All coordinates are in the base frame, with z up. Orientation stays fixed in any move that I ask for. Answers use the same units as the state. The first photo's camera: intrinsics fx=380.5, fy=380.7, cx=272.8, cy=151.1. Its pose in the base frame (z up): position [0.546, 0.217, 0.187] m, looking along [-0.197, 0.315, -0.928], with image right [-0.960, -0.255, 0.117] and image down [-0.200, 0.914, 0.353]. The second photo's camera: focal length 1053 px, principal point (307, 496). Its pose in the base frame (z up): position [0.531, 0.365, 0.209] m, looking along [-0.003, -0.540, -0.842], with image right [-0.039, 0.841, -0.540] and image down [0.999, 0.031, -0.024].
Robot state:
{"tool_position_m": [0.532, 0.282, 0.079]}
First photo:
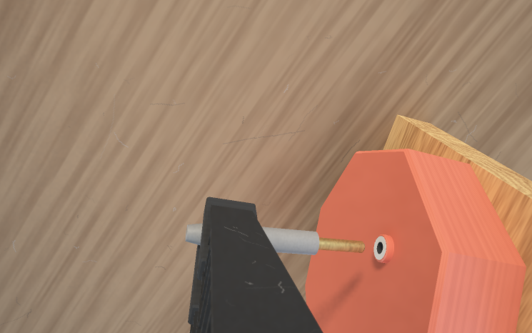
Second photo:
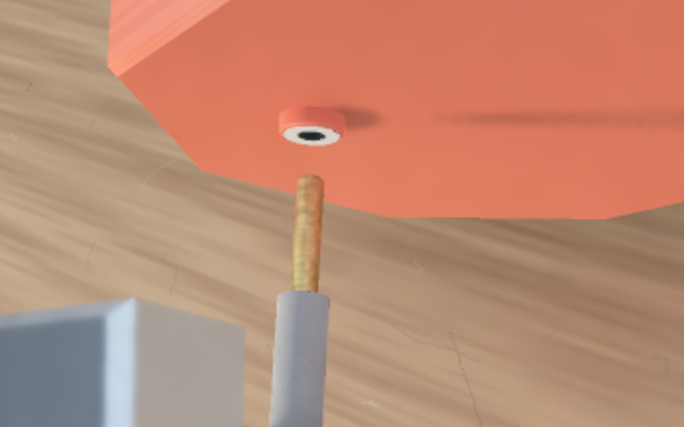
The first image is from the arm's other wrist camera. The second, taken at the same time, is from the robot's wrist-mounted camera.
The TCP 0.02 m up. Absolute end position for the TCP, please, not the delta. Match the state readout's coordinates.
[0.532, 0.282, 0.099]
